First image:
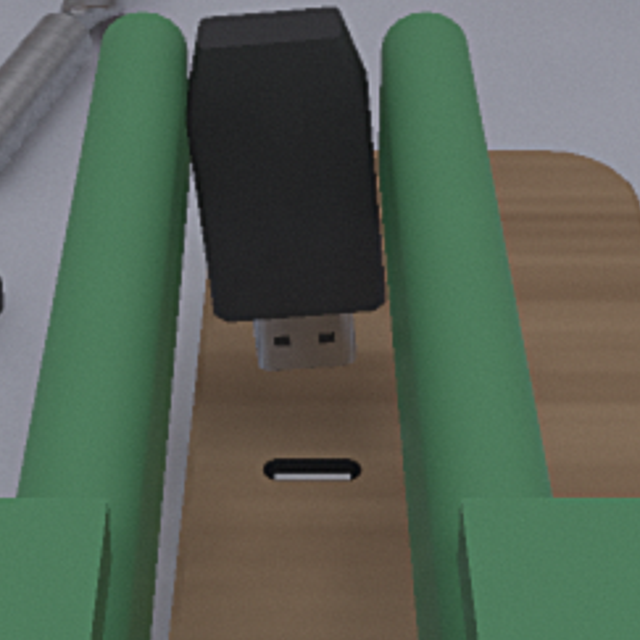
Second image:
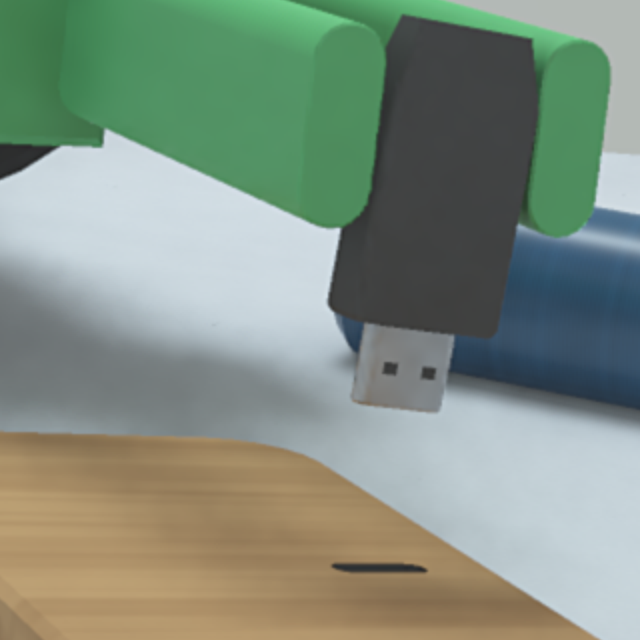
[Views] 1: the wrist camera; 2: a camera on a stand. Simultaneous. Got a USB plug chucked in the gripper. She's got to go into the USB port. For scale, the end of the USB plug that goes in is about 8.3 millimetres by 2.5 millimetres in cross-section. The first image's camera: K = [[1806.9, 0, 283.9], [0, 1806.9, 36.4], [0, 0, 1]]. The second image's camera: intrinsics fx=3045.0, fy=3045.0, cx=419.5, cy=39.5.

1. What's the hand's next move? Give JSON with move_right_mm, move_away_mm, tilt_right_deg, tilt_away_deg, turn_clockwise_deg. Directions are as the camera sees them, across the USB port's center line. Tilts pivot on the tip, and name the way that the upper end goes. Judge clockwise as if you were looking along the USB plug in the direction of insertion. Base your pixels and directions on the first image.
{"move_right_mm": 0.2, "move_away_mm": 1.6, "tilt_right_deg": 4, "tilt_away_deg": 2, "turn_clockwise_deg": 1}
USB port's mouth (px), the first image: x=312, y=469
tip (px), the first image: x=307, y=360
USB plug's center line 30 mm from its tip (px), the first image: x=272, y=54
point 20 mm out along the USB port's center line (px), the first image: x=309, y=284
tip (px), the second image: x=395, y=407
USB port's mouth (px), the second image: x=379, y=568
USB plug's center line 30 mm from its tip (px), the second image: x=462, y=54
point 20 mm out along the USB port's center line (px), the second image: x=411, y=333
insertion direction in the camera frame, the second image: [-0.13, 0.99, 0.08]
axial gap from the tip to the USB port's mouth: 13 mm
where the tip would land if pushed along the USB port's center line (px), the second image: x=374, y=562
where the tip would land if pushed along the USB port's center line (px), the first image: x=309, y=482
